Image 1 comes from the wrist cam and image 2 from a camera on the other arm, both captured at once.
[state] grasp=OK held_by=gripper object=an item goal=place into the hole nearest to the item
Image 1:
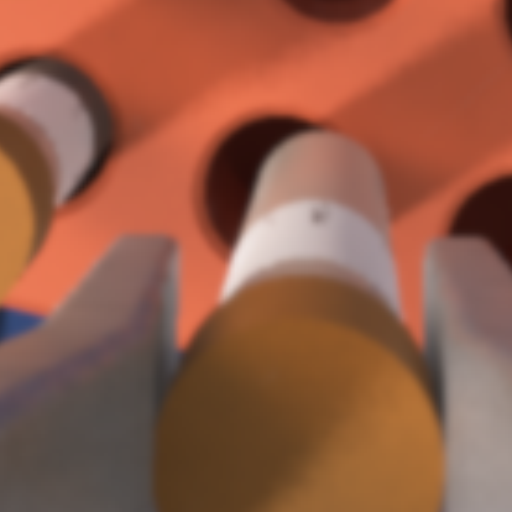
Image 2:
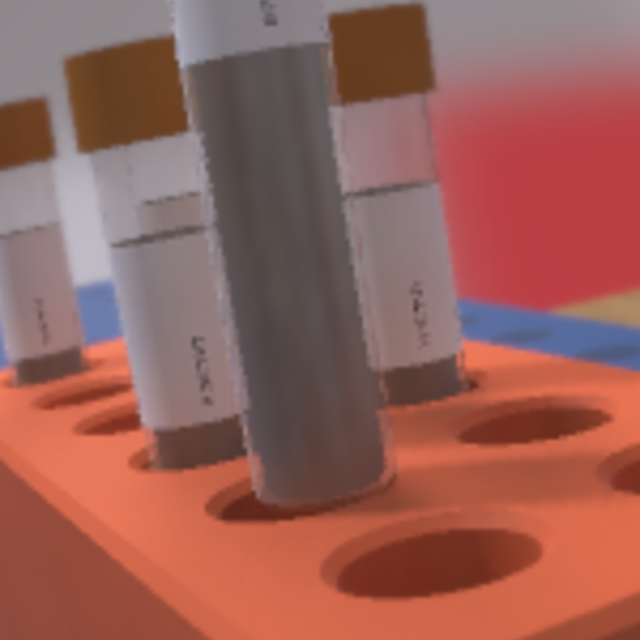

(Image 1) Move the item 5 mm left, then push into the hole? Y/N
Yes. It's already straight, so go ahead.
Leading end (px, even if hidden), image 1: (321, 193)
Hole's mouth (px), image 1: (279, 193)
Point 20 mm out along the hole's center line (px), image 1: (274, 231)
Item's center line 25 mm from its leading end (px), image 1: (317, 240)
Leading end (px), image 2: (329, 491)
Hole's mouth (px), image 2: (300, 488)
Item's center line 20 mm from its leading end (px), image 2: (293, 294)
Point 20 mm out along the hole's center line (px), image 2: (265, 297)
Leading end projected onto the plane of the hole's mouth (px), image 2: (329, 494)
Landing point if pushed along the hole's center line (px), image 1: (321, 193)
